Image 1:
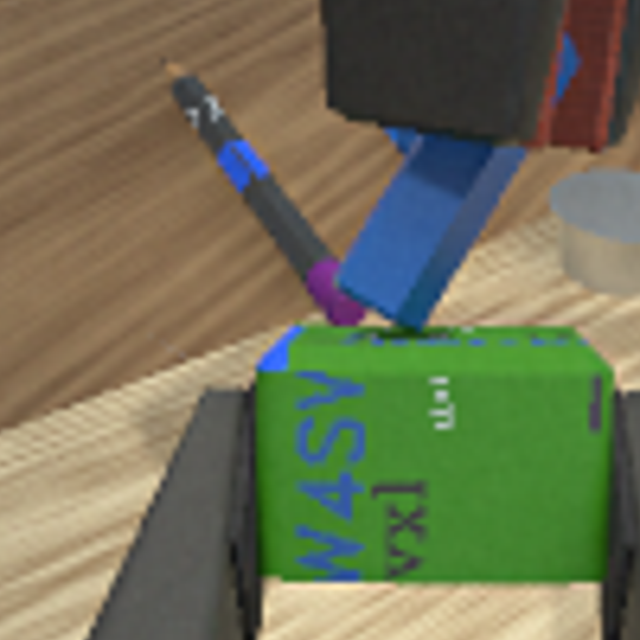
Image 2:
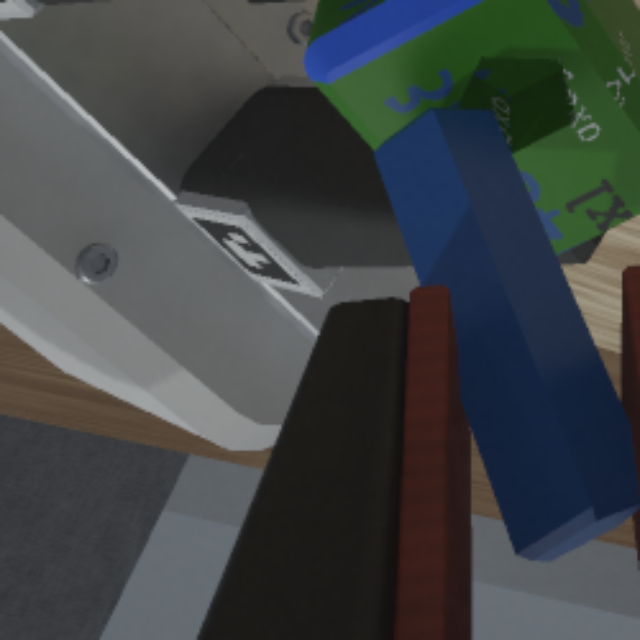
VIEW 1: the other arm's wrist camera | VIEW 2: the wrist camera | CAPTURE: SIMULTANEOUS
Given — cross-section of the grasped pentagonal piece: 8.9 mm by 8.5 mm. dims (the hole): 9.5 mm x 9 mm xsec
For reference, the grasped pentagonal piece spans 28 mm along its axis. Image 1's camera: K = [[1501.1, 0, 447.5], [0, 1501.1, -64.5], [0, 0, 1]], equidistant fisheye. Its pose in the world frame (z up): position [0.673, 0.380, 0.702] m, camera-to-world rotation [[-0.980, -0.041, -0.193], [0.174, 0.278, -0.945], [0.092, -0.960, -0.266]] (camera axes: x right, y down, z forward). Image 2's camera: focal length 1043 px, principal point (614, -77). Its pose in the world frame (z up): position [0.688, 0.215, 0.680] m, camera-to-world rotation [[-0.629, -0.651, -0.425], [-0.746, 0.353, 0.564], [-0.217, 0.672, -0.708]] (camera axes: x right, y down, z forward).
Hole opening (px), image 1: (403, 333)
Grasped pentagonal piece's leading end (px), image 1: (369, 309)
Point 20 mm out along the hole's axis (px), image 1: (406, 104)
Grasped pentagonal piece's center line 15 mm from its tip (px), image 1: (461, 156)
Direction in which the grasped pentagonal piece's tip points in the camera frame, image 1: [-0.51, 0.83, -0.24]
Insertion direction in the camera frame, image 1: [-0.01, 0.99, -0.16]
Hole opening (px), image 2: (516, 102)
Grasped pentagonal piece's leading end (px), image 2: (432, 133)
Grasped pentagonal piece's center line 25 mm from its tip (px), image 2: (569, 482)
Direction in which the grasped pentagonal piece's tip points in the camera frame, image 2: [-0.42, -0.73, 0.54]
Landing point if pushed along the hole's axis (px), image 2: (433, 111)
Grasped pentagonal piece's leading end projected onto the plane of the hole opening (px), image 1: (369, 340)
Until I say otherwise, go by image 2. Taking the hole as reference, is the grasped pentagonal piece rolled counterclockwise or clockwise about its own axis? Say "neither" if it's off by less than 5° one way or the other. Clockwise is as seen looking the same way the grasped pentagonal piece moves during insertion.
Clockwise
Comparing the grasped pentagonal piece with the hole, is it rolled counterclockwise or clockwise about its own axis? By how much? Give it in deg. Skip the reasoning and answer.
Clockwise, 28°
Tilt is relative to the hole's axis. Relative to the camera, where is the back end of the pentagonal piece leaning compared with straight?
Away from the camera
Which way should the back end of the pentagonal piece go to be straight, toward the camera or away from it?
Toward the camera, by 23°.
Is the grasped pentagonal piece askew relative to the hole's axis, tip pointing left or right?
Left
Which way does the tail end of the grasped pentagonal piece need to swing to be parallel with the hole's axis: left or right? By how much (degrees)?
Left, 20°
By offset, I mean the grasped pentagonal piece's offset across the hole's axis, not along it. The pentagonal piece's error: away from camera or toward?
Away from the camera.
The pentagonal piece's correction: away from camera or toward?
Toward the camera.
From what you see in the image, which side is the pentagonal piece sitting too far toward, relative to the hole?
The left
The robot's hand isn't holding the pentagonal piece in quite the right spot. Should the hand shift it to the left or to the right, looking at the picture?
It should shift it to the right.
